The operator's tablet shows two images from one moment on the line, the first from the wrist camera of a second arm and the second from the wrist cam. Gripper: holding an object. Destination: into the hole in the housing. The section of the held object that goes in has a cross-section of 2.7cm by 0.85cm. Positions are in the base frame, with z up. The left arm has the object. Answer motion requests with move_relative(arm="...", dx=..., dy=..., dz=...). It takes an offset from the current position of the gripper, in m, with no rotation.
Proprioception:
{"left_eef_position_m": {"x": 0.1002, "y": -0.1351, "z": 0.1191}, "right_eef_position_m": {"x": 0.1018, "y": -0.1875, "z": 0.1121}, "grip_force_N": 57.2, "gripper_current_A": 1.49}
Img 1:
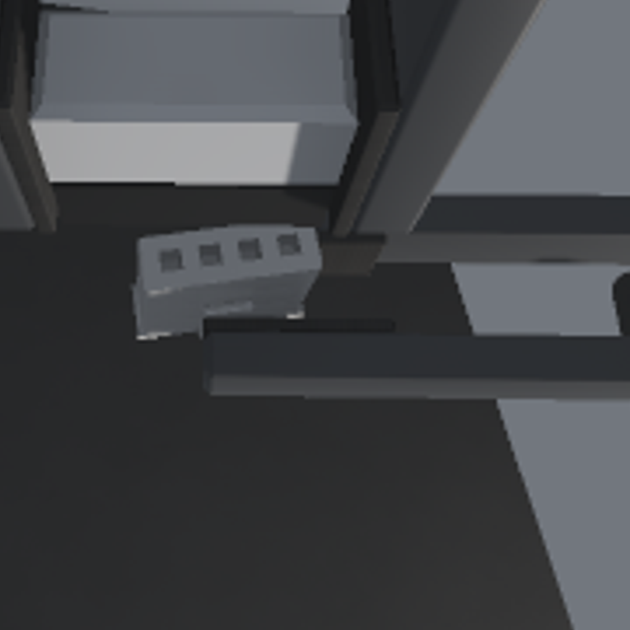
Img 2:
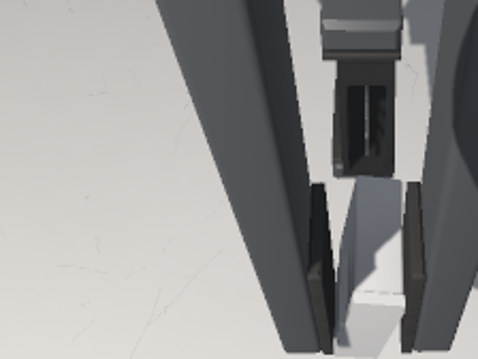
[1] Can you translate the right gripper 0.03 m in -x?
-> move_relative(arm="right", dx=-0.0300, dy=0.0000, dz=0.0000)
